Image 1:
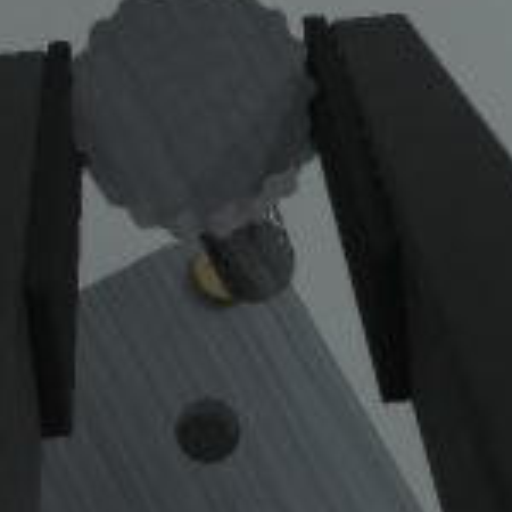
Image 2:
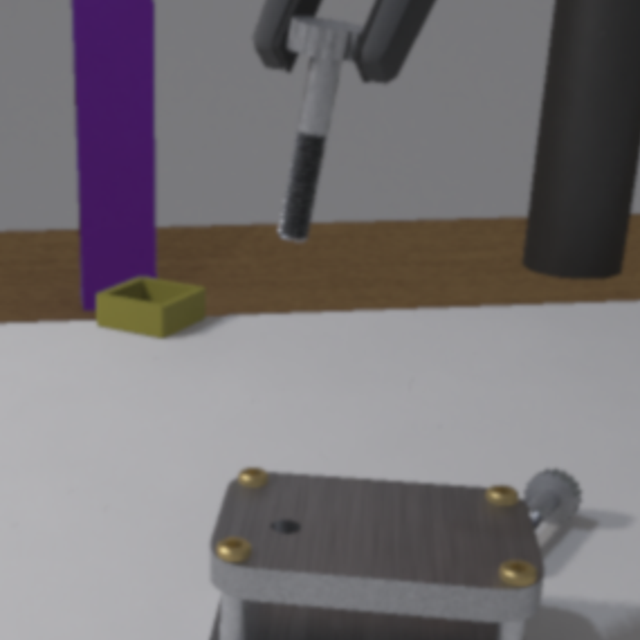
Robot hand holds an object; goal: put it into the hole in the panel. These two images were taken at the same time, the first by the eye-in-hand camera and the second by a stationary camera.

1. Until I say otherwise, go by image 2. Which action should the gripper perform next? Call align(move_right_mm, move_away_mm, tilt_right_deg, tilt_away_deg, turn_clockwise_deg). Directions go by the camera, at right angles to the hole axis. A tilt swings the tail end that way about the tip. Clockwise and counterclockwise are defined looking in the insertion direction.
align(0.9, -1.1, -8, 4, 0)
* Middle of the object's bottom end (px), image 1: (256, 264)
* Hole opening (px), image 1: (207, 430)
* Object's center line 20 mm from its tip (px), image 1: (225, 187)
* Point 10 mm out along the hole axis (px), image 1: (211, 409)
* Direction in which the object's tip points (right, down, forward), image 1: [0.13, 0.40, 0.91]
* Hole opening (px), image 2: (286, 526)
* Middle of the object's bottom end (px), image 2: (292, 236)
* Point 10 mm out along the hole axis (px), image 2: (288, 483)
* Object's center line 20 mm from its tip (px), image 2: (312, 131)
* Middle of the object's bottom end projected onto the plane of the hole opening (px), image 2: (281, 524)
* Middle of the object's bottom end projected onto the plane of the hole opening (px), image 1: (221, 434)
